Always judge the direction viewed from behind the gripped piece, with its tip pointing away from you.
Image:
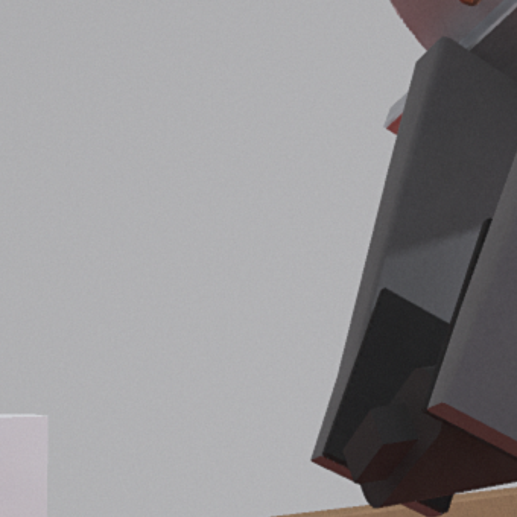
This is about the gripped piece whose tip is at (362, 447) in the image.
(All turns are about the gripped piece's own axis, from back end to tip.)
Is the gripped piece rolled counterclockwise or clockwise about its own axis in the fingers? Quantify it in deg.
17 deg clockwise
